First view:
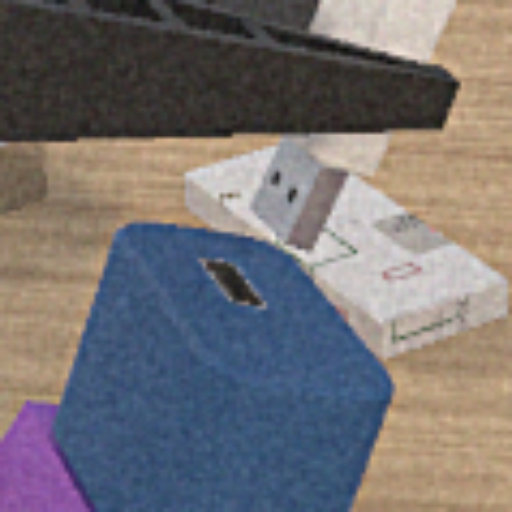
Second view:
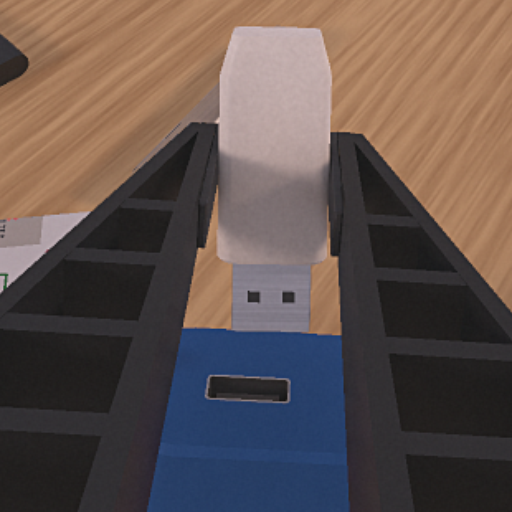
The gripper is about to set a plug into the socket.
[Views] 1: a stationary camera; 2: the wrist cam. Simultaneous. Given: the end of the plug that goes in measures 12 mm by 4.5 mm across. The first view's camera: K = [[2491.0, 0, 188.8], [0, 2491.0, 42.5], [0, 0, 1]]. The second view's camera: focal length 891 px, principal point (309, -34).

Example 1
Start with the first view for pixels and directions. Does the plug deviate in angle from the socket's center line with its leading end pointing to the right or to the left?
Left

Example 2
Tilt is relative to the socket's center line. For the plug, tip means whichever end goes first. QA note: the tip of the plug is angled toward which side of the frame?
Left

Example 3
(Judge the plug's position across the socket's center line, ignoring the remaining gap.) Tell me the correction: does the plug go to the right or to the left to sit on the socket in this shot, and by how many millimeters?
To the left, 3.7 millimeters

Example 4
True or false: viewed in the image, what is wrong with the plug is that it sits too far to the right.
True

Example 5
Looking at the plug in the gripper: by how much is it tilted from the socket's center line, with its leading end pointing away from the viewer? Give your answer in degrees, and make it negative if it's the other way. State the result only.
-6.0

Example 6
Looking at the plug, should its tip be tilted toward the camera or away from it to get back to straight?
away

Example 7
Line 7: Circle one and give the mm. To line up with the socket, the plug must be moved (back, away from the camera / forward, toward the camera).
Back, away from the camera, 1.2 mm
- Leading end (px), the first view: (280, 230)
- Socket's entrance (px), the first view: (232, 282)
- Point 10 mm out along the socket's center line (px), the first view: (255, 214)
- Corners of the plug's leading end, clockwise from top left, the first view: (248, 207), (276, 215), (312, 253), (283, 244)
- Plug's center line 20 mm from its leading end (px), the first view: (344, 92)
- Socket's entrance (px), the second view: (248, 388)
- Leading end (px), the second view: (270, 325)
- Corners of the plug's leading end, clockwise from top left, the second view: (233, 317), (309, 318), (309, 333), (230, 332)
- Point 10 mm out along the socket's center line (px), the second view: (251, 332)
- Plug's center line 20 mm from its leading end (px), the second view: (273, 200)
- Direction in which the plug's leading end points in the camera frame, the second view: [-0.03, 0.99, 0.11]
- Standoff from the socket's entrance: 9.6 mm
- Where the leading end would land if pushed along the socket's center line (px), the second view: (267, 378)
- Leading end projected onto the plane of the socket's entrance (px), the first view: (257, 295)

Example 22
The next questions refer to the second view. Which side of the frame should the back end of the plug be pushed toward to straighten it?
Right
